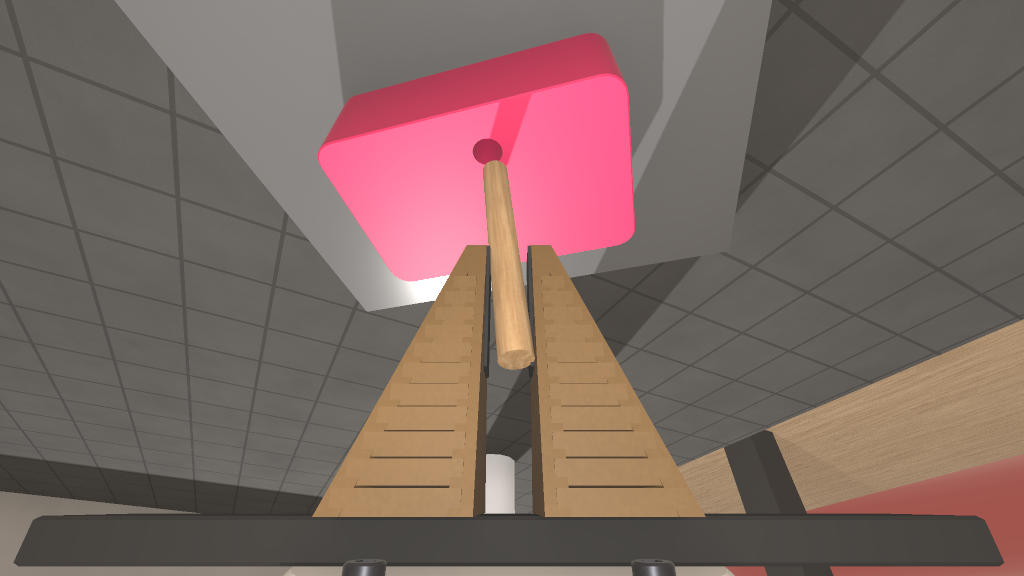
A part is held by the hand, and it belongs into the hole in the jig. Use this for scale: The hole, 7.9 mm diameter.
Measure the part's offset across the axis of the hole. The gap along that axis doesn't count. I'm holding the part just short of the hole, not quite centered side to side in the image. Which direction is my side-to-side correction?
Leftward.
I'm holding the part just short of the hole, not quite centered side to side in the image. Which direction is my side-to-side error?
Rightward.
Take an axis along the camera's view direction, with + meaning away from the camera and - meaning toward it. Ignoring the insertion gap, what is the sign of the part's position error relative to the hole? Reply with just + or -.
+
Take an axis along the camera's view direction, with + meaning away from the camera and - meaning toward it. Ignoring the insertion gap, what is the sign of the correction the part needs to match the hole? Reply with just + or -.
-
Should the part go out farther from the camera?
No
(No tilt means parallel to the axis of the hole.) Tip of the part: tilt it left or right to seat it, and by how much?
Right by 5°
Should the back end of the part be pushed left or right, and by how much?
Left, 5°
